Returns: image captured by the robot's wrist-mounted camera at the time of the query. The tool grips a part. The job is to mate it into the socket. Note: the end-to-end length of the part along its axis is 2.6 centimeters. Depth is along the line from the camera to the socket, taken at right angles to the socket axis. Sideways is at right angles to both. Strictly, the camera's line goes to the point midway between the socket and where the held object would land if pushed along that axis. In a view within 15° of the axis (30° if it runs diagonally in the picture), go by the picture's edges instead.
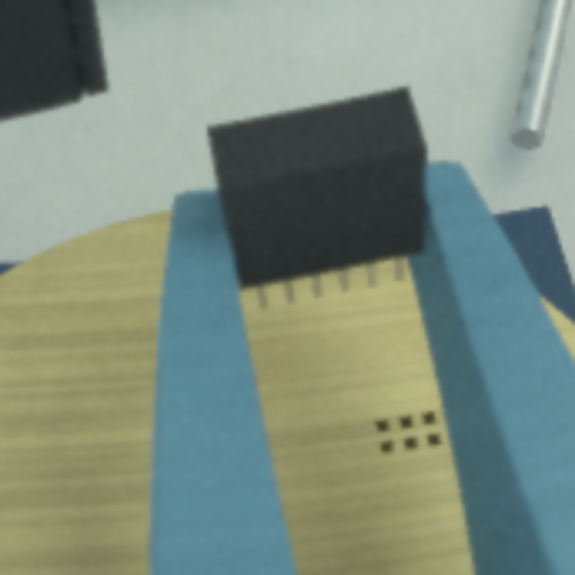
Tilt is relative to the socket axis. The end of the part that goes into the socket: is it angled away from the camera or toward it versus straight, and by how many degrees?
Away from the camera, 4°

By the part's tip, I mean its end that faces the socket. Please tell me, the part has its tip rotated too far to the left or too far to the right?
Too far to the right.

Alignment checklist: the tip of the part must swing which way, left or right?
left

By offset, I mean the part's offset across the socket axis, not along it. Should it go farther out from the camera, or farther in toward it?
Farther in toward the camera, 0.7 mm.

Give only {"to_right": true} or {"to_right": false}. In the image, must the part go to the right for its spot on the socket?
{"to_right": true}

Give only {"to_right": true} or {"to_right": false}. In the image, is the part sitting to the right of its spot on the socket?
{"to_right": false}
